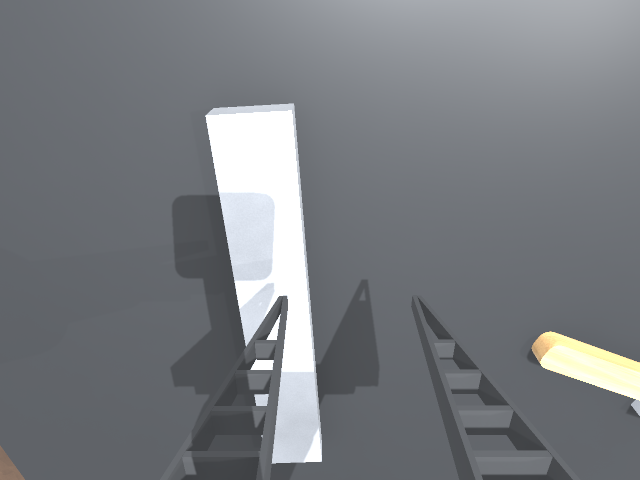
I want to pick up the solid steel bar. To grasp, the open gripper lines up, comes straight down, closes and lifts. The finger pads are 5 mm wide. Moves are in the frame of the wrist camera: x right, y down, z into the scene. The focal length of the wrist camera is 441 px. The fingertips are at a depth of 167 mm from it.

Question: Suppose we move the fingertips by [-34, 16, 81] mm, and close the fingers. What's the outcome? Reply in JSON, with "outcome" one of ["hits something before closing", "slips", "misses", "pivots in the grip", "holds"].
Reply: {"outcome": "holds"}

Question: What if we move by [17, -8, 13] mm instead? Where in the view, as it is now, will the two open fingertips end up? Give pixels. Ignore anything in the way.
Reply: [332, 276] and [447, 276]

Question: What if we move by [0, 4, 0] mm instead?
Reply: [287, 311] and [411, 311]

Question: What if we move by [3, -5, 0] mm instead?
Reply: [297, 287] and [421, 286]

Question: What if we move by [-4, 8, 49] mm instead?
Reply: [286, 304] and [382, 303]

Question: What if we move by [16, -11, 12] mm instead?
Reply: [329, 271] and [445, 270]

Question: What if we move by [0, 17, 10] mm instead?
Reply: [289, 339] and [406, 339]

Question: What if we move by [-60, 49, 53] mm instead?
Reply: [175, 383] and [269, 383]
